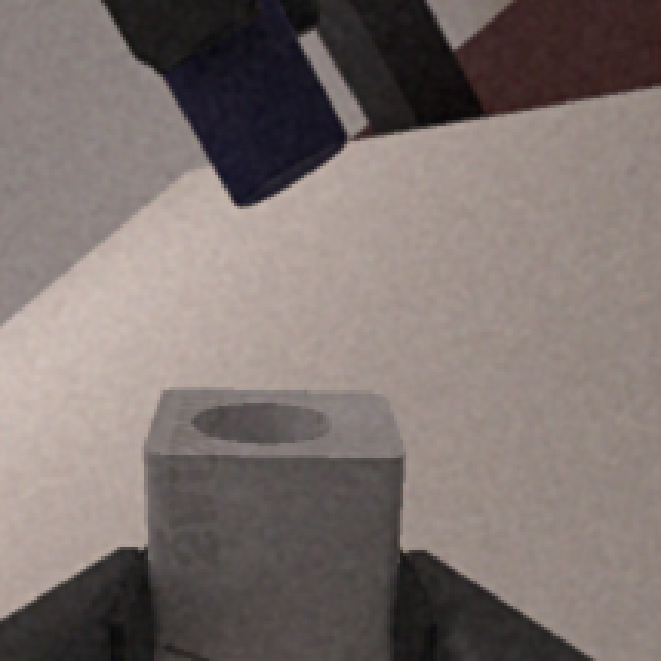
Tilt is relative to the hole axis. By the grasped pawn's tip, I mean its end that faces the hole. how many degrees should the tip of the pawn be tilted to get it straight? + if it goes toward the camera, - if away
-14°

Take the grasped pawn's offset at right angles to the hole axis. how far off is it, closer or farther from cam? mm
farther, 3 mm

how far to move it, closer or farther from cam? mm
closer, 3 mm

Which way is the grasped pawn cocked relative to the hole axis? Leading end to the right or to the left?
Right

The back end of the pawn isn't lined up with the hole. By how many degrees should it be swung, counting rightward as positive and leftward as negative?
+31°
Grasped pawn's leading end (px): [293, 175]
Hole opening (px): [263, 422]
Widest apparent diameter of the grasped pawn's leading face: 124 px
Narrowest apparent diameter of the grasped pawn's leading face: 16 px
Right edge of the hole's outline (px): [335, 423]
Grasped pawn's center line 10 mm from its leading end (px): [244, 84]
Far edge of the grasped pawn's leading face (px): [299, 181]
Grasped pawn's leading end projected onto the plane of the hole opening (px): [291, 414]
